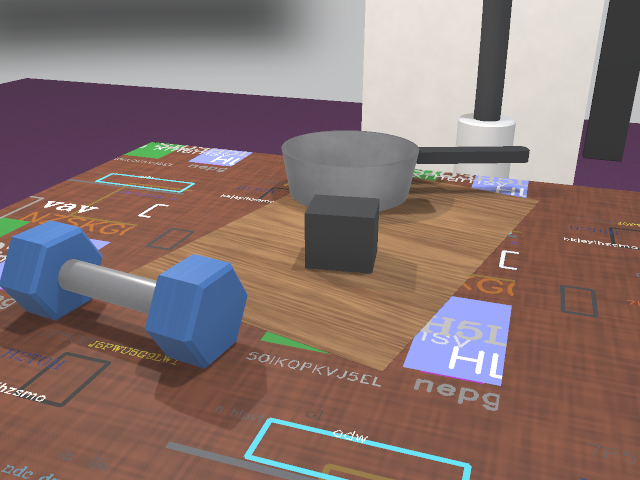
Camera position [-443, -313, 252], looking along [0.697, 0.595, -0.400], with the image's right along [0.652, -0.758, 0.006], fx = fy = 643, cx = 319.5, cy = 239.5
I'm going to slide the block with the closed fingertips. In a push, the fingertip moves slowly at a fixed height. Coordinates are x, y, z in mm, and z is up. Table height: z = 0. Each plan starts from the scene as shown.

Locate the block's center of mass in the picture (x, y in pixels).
[342, 232]

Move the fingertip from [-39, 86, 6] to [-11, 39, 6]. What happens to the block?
It slides, and turns clockwise by about 20° (seen from above).

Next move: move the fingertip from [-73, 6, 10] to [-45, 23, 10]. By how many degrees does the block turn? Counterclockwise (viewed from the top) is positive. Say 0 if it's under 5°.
-27

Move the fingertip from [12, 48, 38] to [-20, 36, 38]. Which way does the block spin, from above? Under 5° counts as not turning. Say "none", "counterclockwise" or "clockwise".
counterclockwise

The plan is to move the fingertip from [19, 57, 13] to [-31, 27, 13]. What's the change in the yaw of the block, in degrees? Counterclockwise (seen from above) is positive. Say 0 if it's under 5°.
25

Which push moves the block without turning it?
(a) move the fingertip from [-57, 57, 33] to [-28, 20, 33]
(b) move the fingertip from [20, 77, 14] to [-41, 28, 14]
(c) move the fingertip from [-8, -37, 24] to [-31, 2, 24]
(a)

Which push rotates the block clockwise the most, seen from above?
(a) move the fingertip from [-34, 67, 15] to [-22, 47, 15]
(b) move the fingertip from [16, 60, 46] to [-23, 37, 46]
(a)
